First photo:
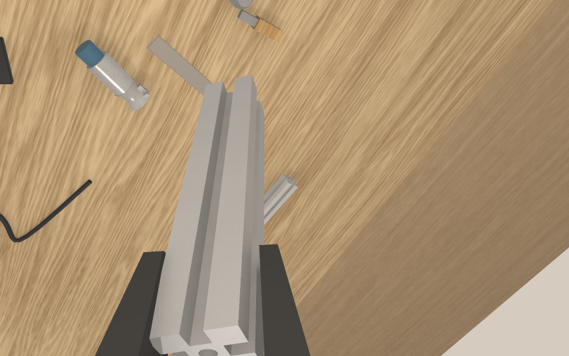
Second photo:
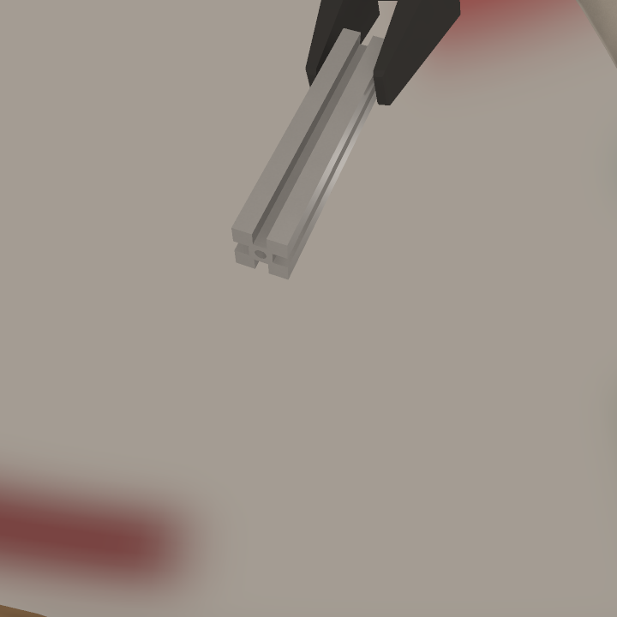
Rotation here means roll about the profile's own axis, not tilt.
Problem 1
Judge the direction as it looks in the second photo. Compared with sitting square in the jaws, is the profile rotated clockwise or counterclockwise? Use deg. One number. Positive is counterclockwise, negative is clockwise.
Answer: -13
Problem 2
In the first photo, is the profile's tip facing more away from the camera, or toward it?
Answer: Away
